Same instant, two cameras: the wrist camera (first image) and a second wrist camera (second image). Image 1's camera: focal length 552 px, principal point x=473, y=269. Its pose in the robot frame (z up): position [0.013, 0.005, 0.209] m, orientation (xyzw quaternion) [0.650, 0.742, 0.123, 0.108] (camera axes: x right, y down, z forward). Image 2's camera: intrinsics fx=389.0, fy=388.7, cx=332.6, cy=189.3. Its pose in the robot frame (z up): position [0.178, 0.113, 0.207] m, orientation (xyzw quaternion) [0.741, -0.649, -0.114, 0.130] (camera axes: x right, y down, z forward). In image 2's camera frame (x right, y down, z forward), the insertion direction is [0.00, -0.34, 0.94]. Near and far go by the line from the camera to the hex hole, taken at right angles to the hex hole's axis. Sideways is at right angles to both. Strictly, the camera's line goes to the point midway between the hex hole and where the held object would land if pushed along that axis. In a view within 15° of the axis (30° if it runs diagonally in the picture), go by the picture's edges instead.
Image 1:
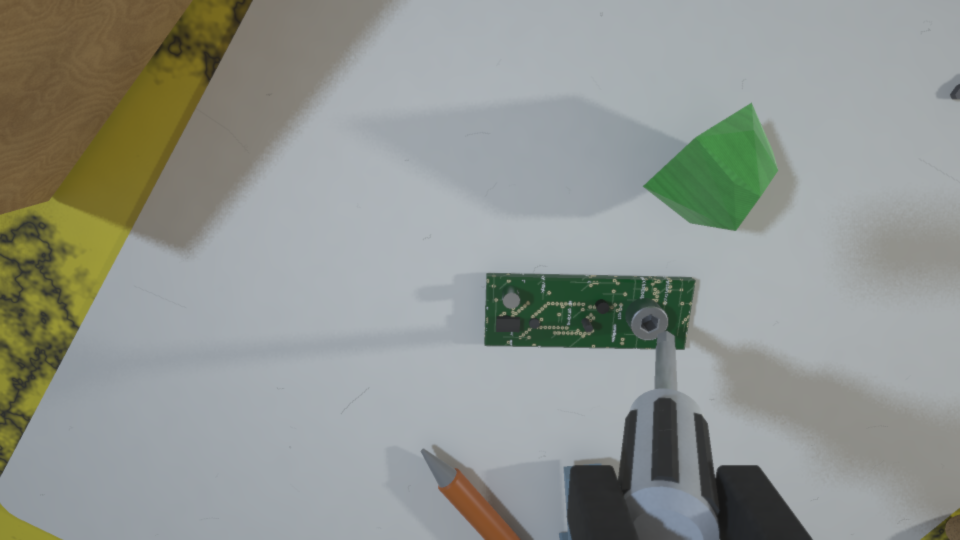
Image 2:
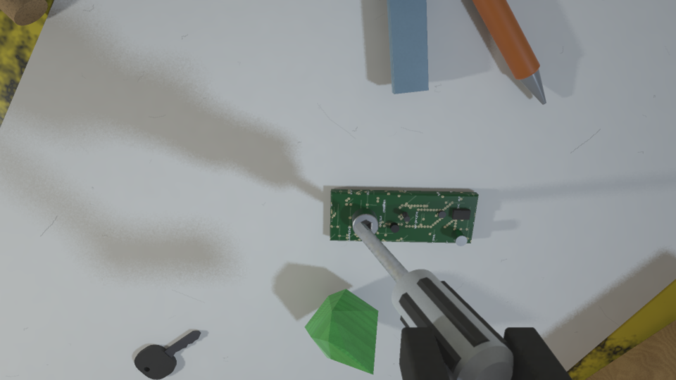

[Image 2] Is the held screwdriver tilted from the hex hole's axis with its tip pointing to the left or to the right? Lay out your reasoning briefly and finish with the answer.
Tip at x=359, y=227
50 mm back along its center line: x=405, y=280
If it were straight, that would be at x=367, y=280
The difference has a component of 37.7 px to the right
At about 2.47 px/mm, that's 37.7 / 2.47 = 15.3 mm
Its rear end leans asin(15.3 / 50) = 18° that way, so its tip points to the left
So: Left

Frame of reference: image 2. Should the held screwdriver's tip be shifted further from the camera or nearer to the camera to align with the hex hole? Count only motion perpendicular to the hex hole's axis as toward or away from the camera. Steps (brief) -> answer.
Image 2: tip at x=359, y=227, hex hole at x=365, y=226
Image 1: tip at x=665, y=338, hex hole at x=649, y=323
Let g be the gap along the axis, d the offset away from image 2's camera, and s the offset to the right in image 2
s ≈ -3.4 mm
In image 2 it looks 0.1 mm out along the axis: 0.43 g + 0.9 d + 0.02 s = 0.1
In image 1 it looks 7.6 mm out along the axis: 0.5 g - 0.77 d - 0.4 s = 7.6
Solving: g = 7.4 mm, d = -3.3 mm
So: Further

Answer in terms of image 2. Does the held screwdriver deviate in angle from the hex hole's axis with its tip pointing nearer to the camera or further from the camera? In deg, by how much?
Nearer, 5 degrees
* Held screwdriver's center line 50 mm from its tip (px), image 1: x=665, y=406
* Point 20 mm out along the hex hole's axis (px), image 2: x=368, y=243
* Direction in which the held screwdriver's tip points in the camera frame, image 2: [-0.31, -0.35, 0.88]
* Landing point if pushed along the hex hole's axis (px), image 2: x=358, y=221
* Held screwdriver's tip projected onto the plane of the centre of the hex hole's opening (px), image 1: x=659, y=330

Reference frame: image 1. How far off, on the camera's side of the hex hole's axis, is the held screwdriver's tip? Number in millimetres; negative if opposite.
-4.6

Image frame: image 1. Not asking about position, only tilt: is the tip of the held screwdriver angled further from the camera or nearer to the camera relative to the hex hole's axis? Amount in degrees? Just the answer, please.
Further, 13 degrees

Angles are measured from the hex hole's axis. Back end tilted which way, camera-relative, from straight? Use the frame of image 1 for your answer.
Toward the camera.
